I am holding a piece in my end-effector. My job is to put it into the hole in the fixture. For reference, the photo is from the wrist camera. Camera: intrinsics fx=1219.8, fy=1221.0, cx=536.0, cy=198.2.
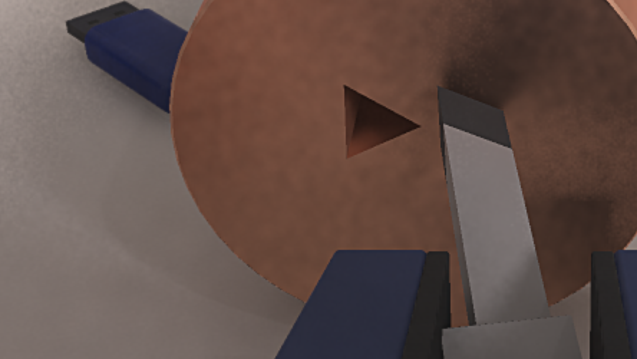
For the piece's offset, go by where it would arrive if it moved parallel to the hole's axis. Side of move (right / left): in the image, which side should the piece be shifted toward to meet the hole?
Left

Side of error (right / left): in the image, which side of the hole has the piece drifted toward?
Right

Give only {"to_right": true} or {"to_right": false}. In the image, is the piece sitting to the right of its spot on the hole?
{"to_right": true}

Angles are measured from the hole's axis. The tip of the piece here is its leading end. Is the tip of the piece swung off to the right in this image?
No.

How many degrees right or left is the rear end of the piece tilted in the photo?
10° right.

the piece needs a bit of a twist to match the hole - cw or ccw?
cw

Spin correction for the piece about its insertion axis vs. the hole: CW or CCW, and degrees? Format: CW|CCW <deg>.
CW 3

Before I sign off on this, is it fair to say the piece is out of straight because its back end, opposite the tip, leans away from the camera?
Yes

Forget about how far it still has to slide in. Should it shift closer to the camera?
No

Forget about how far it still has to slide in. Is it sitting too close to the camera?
Yes
